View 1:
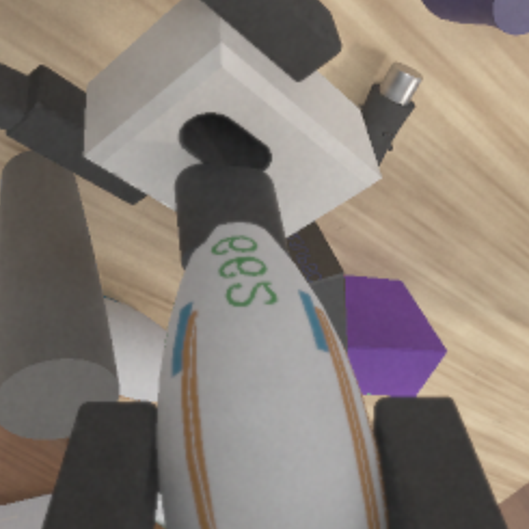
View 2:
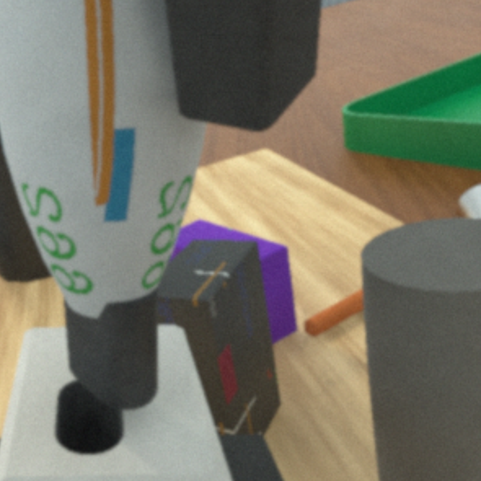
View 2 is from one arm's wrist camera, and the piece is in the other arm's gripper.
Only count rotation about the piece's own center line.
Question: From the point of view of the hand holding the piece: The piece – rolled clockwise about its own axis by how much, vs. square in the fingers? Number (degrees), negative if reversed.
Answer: 17
